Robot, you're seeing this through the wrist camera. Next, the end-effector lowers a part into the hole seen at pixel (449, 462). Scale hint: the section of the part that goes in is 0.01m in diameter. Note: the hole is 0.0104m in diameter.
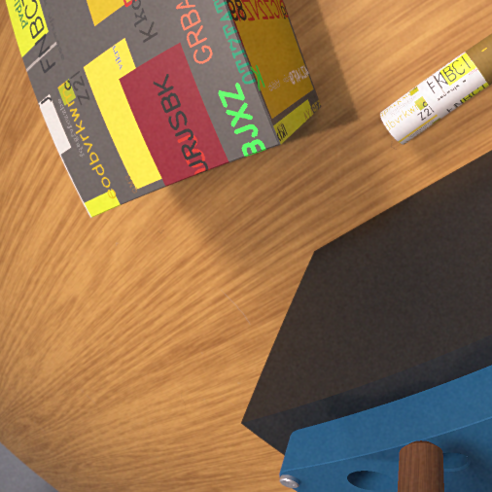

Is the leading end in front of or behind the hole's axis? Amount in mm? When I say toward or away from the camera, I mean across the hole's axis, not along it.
21 mm in front
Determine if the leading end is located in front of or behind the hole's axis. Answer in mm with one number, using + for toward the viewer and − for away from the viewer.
21
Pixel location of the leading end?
[421, 448]
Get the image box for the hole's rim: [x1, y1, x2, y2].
[430, 453, 467, 470]
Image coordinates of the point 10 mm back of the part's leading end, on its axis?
[420, 484]
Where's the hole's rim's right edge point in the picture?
[467, 462]
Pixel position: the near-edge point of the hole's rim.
[450, 453]
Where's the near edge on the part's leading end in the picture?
[420, 440]
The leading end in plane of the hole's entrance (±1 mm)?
no
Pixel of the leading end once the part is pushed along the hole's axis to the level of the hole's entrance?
[422, 422]
